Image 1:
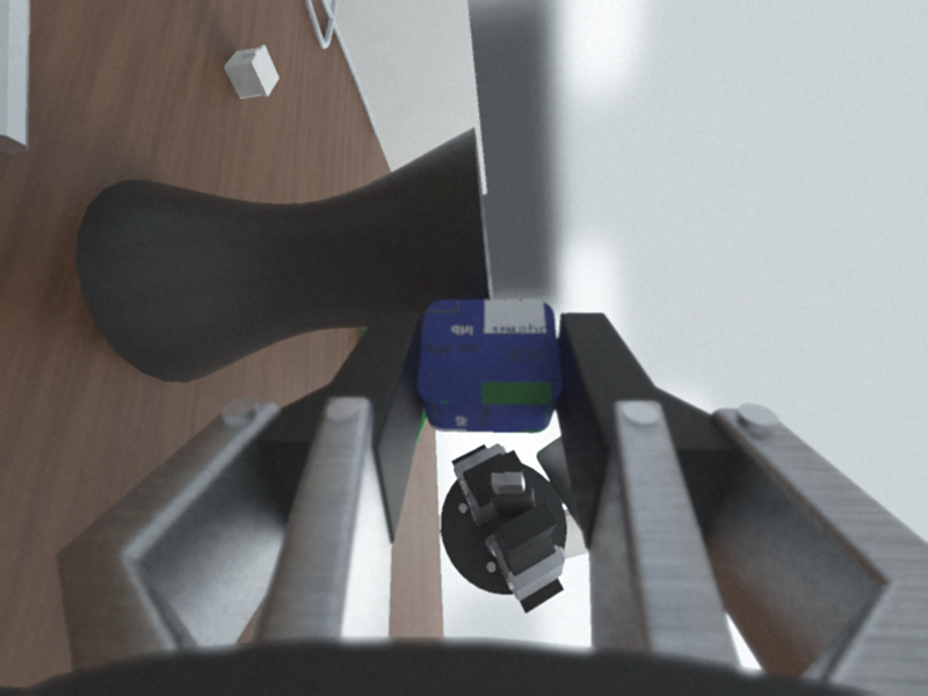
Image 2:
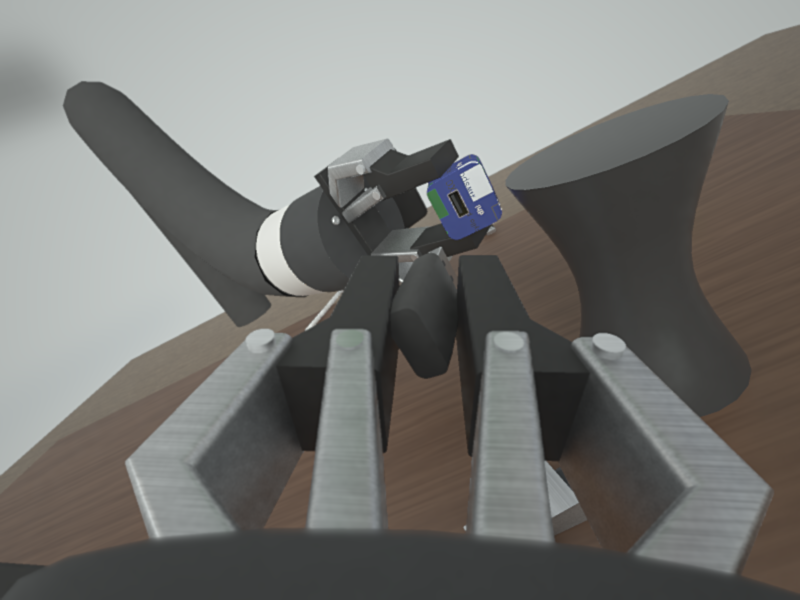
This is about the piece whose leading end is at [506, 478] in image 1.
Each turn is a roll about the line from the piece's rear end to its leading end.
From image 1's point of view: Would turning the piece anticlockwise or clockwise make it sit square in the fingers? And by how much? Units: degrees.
anticlockwise, 28.4°
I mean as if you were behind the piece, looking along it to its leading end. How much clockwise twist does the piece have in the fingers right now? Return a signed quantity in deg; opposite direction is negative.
-28.4
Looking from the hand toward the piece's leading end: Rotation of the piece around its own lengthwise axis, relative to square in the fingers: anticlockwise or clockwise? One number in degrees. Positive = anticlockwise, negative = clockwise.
28.4
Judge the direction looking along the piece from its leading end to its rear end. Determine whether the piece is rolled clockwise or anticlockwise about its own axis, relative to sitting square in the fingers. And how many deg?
clockwise, 28.4°
